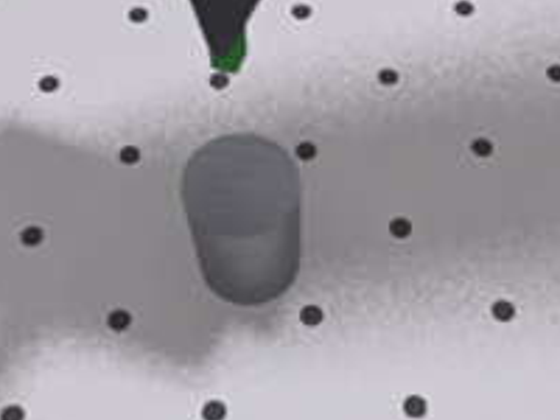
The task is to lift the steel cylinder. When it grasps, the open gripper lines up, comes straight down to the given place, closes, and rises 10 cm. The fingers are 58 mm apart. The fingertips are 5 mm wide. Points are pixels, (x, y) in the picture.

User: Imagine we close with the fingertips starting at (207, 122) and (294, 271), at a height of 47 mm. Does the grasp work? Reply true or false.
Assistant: true
